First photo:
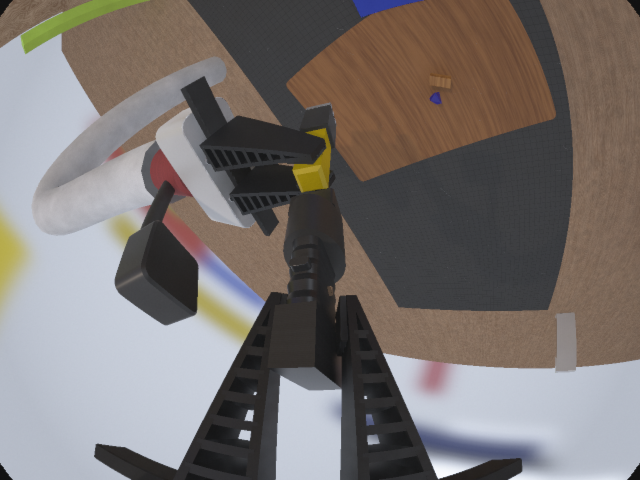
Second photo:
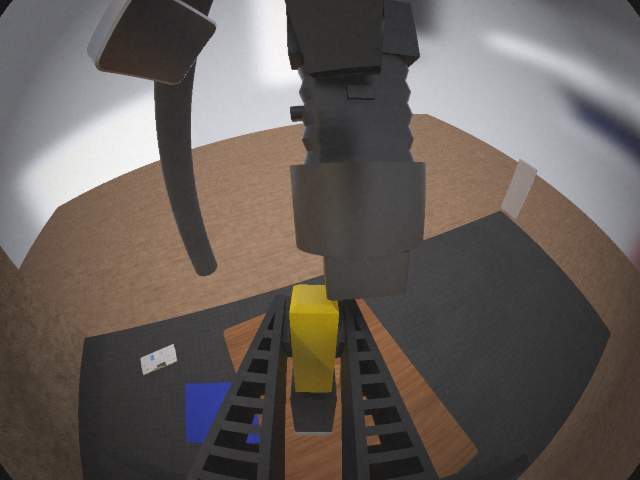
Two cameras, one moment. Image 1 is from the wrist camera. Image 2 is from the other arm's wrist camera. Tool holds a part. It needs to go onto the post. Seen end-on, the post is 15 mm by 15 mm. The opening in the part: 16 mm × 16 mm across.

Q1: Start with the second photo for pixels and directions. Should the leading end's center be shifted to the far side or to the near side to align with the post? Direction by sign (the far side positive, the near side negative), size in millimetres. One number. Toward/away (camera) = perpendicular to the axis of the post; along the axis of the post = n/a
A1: -1.8

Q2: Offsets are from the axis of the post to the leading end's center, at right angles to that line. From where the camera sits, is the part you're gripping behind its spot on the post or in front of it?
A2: Behind

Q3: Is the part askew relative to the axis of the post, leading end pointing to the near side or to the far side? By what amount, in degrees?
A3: near side, 4°

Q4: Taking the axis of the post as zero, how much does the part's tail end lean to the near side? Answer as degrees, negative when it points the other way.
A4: -4

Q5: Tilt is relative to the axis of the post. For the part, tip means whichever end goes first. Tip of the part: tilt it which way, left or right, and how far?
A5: 5° to the left

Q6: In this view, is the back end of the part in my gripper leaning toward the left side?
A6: Yes

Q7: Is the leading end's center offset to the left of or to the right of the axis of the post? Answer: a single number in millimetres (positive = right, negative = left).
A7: 14.6

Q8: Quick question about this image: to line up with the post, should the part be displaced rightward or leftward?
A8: It should be displaced leftward.

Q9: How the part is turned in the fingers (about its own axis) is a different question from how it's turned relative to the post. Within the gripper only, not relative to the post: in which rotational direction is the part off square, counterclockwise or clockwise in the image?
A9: Counterclockwise

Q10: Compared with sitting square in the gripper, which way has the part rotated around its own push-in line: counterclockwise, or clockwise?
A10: It has rotated counterclockwise, by 18 degrees.

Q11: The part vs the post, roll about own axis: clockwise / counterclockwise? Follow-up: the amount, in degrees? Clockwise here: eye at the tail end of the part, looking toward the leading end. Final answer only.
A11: counterclockwise, 1°
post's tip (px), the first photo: (310, 181)
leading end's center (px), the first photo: (317, 209)
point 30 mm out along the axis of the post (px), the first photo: (303, 224)
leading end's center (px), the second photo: (361, 279)
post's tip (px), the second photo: (314, 294)
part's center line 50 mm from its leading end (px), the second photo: (357, 112)
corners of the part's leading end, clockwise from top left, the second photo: (323, 267), (385, 262), (407, 294), (327, 301)
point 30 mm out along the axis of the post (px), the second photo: (315, 201)
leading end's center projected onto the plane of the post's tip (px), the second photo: (359, 293)
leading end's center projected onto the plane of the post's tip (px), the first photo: (318, 202)
